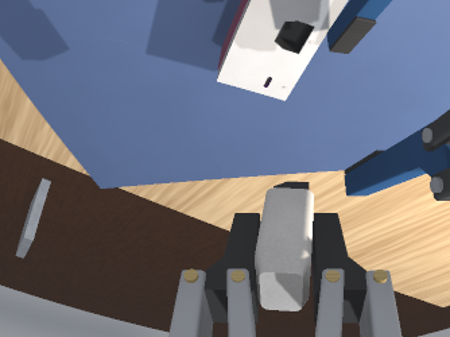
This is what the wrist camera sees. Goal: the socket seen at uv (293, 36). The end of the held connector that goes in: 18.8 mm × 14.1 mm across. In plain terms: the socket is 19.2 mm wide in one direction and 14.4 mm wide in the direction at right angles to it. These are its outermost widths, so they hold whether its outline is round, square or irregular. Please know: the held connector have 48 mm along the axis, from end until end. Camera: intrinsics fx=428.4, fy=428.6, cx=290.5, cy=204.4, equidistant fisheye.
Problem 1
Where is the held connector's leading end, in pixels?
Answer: [291, 199]
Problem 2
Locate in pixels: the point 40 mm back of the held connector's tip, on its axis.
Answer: [283, 273]
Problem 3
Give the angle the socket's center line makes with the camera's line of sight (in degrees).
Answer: 37°
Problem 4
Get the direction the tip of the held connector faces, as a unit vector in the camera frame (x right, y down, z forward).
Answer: [0.07, -0.63, 0.78]
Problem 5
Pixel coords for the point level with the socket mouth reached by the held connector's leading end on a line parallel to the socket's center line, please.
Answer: [291, 61]
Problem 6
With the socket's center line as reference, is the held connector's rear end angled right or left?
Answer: Left
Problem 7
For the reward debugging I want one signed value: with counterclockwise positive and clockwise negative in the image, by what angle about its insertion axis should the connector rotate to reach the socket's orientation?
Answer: -23°
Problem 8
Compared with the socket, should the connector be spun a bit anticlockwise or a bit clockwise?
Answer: clockwise
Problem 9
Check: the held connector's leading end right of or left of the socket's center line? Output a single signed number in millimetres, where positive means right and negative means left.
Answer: -1.2
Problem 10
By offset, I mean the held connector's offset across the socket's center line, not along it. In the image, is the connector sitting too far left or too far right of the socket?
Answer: Left
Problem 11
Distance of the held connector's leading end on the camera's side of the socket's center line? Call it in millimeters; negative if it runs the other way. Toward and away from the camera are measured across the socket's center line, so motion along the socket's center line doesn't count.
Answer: -16.9
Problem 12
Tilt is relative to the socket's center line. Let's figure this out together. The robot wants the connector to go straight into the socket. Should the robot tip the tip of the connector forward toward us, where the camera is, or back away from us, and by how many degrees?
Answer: Forward toward us, 20 degrees.
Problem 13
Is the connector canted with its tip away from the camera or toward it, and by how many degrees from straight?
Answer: Tip away from the camera, 20°
